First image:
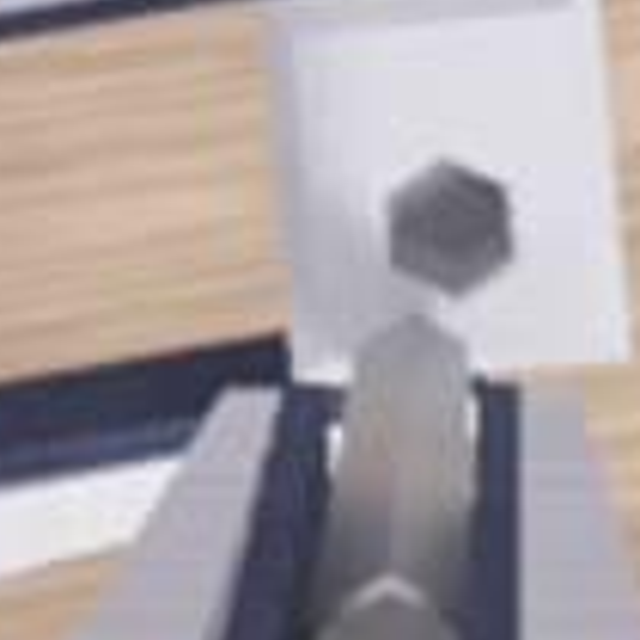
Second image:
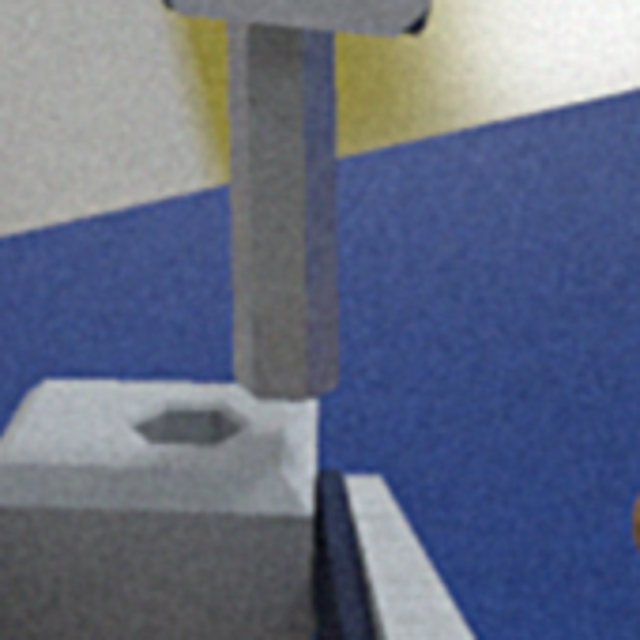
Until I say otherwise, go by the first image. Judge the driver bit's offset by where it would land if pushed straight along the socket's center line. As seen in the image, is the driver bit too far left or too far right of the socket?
Too far left
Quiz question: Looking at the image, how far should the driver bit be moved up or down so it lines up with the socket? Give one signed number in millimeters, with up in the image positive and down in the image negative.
+7 mm
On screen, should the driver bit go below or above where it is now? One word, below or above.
above
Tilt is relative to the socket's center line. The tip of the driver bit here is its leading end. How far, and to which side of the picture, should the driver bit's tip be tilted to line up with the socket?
1.8° to the right
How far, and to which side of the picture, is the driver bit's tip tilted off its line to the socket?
1.8° to the left
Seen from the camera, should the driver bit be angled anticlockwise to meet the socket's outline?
Yes
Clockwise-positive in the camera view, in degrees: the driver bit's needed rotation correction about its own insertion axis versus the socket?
-5.0°
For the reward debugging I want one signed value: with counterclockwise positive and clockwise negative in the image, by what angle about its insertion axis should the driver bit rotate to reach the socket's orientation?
5.0°
